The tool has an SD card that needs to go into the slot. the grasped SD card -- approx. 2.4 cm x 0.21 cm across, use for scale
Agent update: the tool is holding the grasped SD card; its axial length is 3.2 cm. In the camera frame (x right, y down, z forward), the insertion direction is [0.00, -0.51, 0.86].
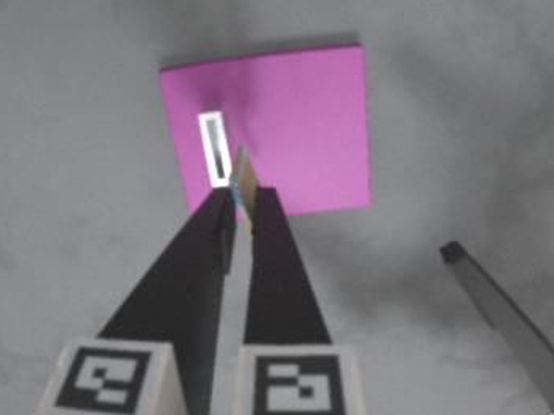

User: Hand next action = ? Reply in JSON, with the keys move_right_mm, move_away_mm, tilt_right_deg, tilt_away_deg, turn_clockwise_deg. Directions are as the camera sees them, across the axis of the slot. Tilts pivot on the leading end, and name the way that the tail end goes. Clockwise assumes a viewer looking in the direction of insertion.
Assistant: {"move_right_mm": -15.3, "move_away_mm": -3.4, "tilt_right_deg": 3, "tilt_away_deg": 1, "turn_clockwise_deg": 11}

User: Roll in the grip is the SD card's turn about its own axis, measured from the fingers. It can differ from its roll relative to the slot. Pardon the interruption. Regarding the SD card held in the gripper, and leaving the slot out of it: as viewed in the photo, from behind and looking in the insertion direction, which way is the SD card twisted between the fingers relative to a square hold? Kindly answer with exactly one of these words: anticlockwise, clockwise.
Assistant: anticlockwise

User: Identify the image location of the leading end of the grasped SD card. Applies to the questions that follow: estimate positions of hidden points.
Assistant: [252, 171]

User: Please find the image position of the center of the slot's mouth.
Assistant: [216, 150]

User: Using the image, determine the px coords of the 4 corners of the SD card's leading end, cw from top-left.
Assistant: [239, 144], [244, 142], [265, 197], [260, 198]

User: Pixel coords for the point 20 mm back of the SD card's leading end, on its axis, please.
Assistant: [246, 195]

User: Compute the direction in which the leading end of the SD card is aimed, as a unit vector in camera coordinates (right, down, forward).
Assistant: [0.04, -0.49, 0.87]

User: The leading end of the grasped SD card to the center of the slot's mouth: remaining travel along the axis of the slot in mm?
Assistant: 4.7 mm

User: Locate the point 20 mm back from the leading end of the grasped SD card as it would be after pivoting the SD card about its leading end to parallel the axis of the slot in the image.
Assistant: [249, 196]

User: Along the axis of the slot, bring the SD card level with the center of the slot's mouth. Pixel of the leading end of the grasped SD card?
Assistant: [253, 166]
